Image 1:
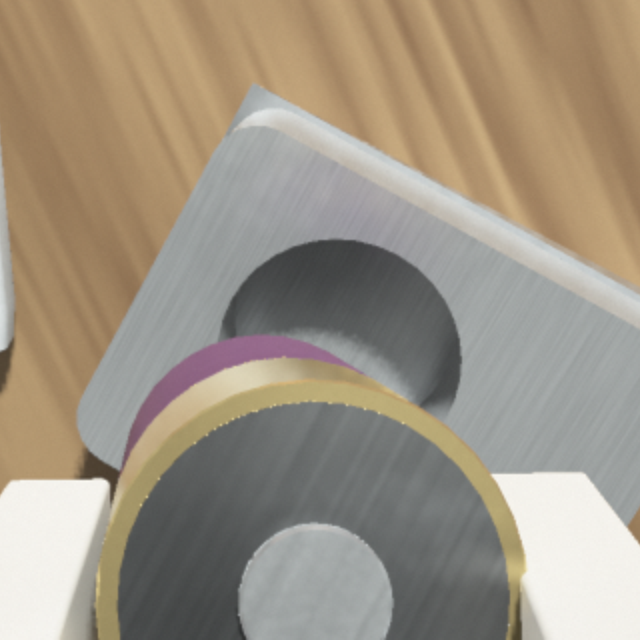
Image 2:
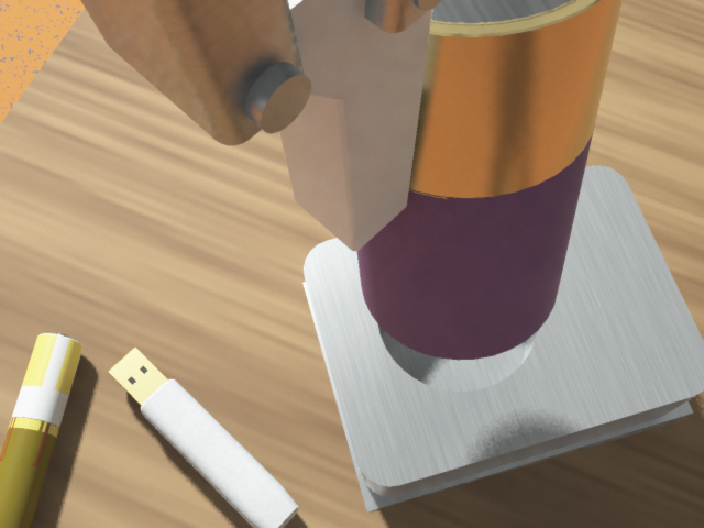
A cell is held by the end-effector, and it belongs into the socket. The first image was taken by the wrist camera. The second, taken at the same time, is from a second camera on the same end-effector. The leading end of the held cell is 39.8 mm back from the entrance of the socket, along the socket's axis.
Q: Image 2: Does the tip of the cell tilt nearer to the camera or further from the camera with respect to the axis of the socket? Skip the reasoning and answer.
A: nearer

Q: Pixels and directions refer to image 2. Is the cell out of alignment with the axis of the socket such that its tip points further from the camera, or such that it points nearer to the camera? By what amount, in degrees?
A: nearer, 15°

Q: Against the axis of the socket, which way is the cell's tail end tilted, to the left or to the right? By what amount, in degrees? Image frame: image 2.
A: left, 5°

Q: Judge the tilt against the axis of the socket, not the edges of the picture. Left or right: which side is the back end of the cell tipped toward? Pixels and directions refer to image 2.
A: Left

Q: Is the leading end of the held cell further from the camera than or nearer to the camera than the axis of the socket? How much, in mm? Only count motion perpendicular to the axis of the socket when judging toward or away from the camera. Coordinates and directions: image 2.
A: nearer, 7.4 mm

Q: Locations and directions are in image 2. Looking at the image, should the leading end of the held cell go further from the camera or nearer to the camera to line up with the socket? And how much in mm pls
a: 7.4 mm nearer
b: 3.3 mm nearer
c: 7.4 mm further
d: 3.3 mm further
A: c

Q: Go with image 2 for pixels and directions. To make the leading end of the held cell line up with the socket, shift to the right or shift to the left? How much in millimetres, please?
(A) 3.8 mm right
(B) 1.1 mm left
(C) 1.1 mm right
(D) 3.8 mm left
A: C

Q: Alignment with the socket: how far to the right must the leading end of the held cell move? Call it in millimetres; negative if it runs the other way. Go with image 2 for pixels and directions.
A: 1.1

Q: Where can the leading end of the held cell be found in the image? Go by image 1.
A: [262, 474]

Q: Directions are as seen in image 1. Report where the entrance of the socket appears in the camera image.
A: [338, 358]

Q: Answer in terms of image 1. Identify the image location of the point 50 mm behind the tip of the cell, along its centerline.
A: [301, 568]

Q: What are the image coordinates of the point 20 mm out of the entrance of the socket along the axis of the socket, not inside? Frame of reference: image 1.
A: [329, 401]

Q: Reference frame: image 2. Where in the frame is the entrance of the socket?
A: [457, 312]

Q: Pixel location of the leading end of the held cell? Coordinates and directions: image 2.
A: [458, 276]

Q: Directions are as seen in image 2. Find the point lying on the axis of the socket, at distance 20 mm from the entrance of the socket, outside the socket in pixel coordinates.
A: [463, 279]

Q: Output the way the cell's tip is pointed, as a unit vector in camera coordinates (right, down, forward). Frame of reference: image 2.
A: [0.08, 0.61, 0.79]

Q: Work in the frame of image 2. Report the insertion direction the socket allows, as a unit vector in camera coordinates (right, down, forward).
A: [0.06, 0.38, 0.92]

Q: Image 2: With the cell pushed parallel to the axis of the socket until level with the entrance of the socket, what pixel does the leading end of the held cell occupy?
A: [446, 342]

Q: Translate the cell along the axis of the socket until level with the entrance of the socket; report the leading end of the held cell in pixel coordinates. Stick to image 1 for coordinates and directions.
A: [291, 377]
